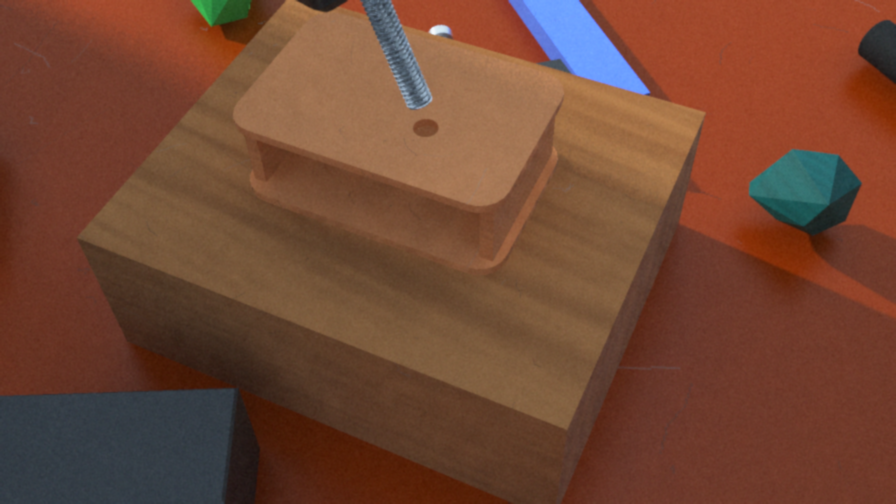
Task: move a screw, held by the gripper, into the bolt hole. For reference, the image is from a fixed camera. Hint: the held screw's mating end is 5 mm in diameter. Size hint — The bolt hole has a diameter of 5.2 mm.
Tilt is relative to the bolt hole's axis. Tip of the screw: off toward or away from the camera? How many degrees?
Toward, 15°
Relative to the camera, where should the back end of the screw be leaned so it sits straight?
Toward the camera
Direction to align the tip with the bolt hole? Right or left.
right
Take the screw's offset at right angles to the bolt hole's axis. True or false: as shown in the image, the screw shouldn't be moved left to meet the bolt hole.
True
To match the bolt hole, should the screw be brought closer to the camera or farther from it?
Farther
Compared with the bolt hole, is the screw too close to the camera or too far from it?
Too close
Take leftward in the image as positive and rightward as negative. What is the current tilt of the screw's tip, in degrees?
-18°
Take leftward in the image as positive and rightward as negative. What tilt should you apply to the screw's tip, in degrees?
18°
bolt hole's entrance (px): (425, 127)
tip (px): (420, 103)
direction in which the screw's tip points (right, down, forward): [0.35, 0.74, 0.58]
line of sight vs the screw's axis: 63°
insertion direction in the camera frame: [0.02, 0.62, 0.78]
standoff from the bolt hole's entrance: 17.2 mm
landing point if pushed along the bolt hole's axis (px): (424, 167)
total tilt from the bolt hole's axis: 23°
